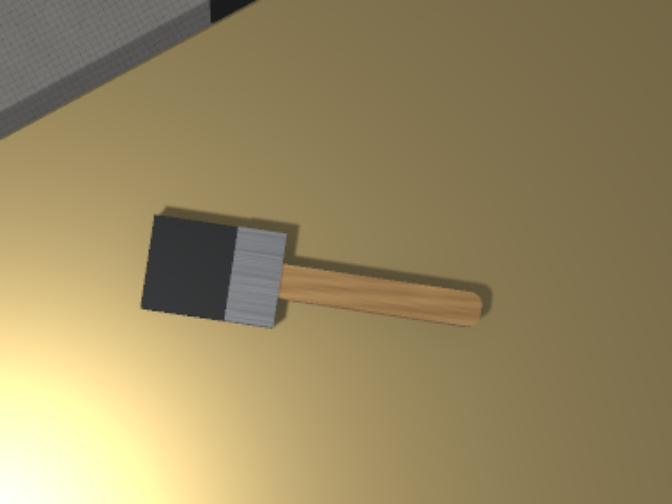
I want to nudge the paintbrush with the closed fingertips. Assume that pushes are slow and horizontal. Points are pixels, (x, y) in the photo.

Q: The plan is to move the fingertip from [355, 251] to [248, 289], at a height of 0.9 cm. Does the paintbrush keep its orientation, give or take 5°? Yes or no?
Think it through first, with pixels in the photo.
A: In the photo, it goes mostly left.
The center of mass is at [277, 281].
The push's line passes through the center of mass.
Pushing left, through the center of mass, slides it with almost no turn.
Answer: Yes
